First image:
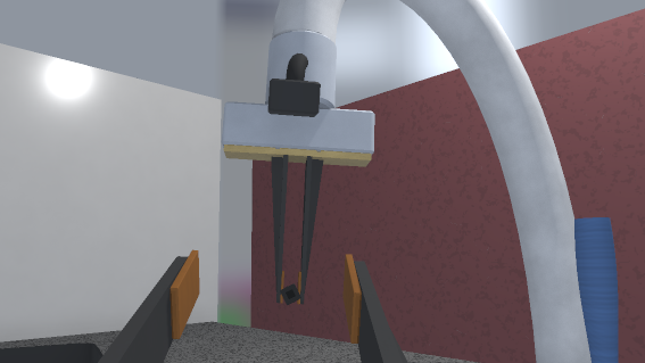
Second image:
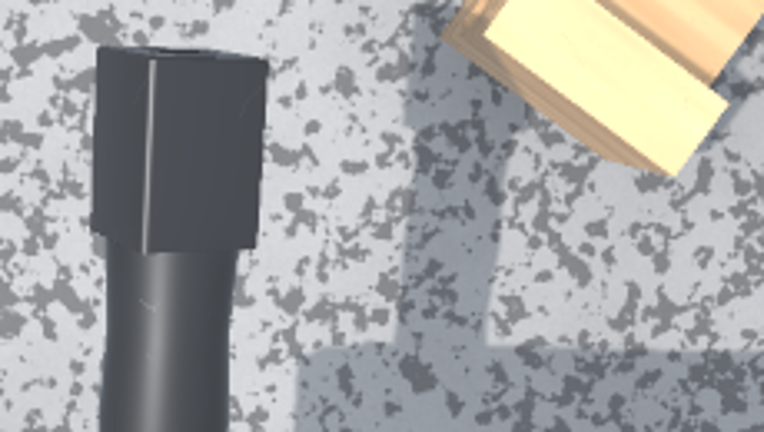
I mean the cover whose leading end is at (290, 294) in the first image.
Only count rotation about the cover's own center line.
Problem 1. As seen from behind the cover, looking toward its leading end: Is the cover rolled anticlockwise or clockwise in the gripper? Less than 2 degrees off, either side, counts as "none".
clockwise
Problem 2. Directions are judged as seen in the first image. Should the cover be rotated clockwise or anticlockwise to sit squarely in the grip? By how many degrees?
clockwise, 30 degrees
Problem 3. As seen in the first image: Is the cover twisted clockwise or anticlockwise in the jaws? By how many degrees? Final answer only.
anticlockwise, 30 degrees
